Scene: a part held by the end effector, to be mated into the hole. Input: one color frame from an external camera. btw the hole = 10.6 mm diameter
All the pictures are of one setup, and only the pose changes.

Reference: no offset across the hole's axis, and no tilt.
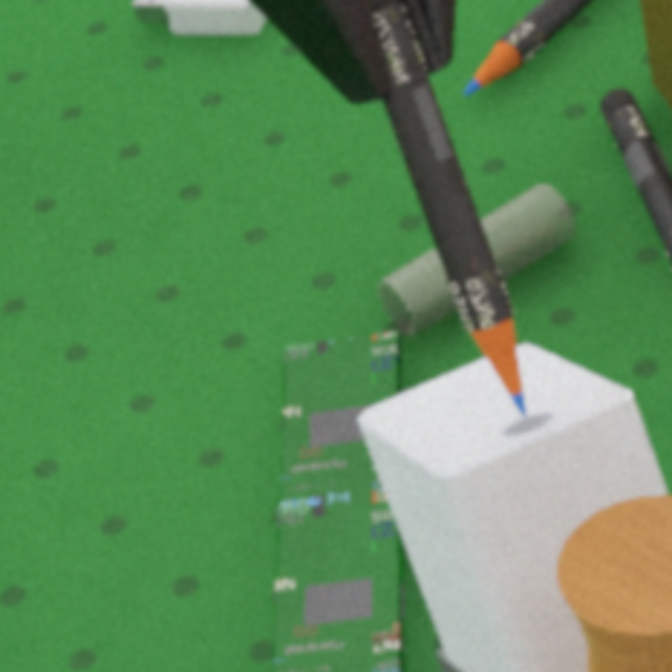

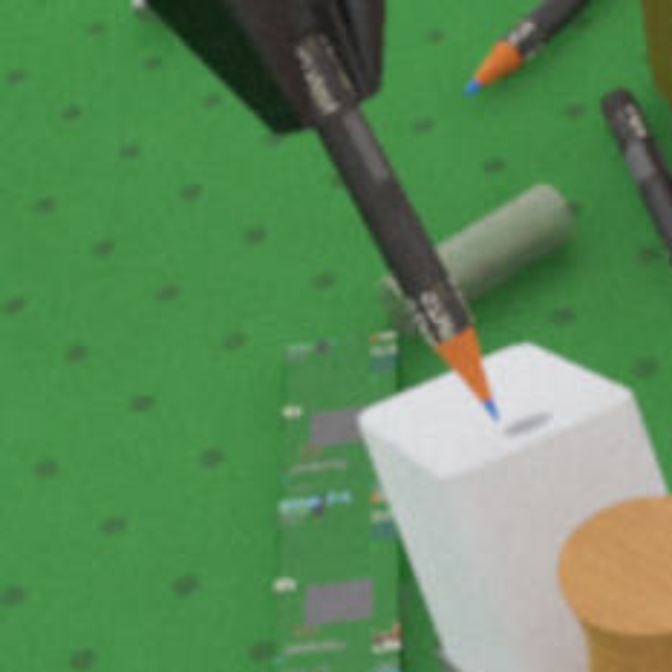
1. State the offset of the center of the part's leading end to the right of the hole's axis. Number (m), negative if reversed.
-0.0052
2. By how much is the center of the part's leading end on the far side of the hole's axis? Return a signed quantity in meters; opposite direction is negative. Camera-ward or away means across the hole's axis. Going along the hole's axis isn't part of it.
0.0057
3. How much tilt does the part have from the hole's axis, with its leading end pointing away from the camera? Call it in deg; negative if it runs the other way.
0
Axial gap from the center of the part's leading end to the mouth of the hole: 0.0012 m
